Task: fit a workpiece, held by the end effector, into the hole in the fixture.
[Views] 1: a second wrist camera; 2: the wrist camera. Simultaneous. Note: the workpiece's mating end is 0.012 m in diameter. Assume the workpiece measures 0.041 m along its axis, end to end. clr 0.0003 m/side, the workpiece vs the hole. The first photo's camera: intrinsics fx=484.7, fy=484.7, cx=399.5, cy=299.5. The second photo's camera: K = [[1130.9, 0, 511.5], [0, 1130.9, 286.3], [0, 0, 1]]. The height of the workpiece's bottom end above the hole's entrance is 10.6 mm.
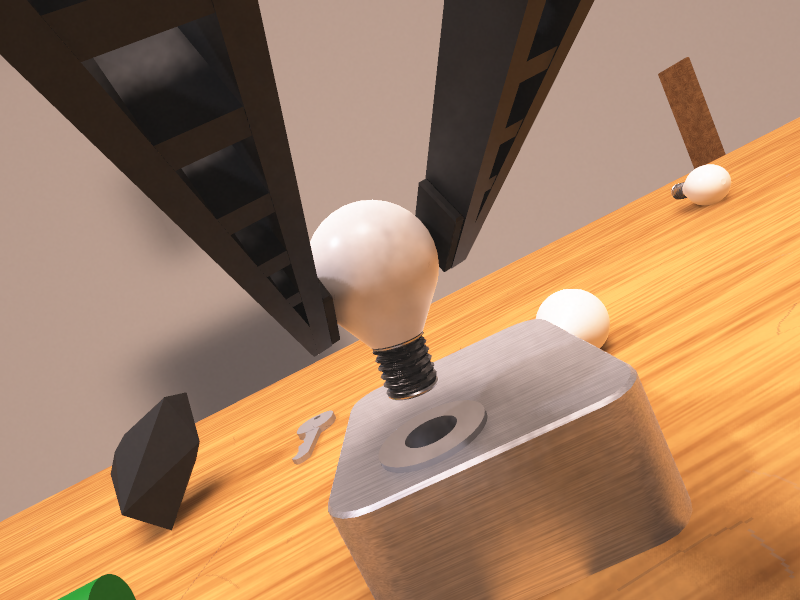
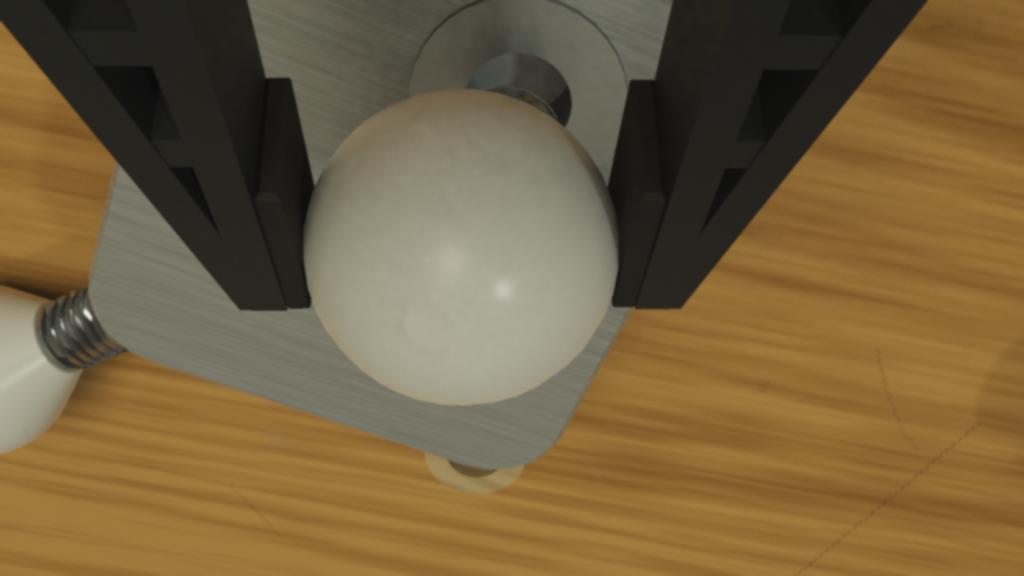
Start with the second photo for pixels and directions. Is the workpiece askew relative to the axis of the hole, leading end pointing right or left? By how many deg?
6 degrees right
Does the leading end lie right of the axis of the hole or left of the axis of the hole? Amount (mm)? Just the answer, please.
0.6 mm left
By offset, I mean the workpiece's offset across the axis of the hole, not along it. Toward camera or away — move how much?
0.8 mm away from the camera.
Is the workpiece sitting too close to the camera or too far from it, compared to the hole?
Too close
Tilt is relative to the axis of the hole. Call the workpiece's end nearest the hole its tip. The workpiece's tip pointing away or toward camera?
away
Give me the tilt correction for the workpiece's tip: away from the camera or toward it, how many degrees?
Toward the camera, 4°
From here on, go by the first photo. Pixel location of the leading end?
[413, 388]
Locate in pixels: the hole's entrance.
[430, 431]
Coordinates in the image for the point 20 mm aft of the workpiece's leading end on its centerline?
[384, 302]
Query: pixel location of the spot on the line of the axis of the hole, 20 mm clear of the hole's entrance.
[391, 351]
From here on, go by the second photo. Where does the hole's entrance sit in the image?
[517, 104]
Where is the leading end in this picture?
[509, 136]
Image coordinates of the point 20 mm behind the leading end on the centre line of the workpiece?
[477, 211]
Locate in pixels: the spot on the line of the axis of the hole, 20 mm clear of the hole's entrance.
[510, 183]
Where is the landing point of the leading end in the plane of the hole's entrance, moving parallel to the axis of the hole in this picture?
[513, 97]
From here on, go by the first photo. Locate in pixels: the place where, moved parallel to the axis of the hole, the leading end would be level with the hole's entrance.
[434, 430]
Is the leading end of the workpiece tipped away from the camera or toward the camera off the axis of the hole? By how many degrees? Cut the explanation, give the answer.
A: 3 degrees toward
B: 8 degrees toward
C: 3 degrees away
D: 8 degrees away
C
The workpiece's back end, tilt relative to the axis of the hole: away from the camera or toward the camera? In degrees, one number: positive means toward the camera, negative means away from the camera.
+3
